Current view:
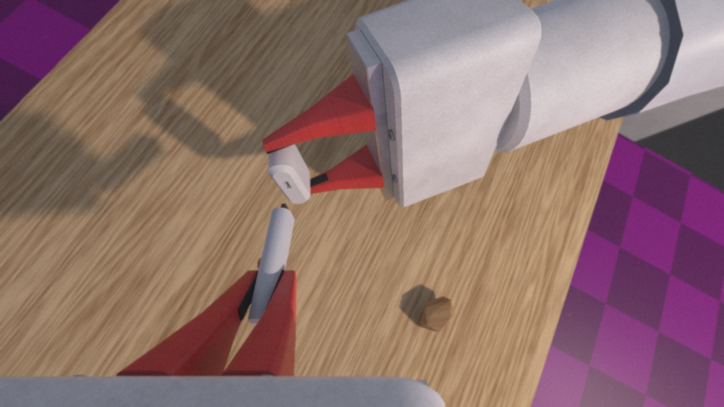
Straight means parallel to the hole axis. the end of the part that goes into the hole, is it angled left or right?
right

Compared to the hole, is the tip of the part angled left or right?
Right.

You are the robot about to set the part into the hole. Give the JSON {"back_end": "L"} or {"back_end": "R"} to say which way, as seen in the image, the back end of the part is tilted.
{"back_end": "L"}

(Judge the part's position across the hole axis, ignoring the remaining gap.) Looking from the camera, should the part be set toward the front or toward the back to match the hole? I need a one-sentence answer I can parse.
It should be set toward the back.

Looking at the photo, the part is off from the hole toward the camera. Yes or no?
Yes

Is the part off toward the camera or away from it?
toward

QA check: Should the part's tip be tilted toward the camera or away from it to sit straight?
The tip should be tilted 5° toward the camera.
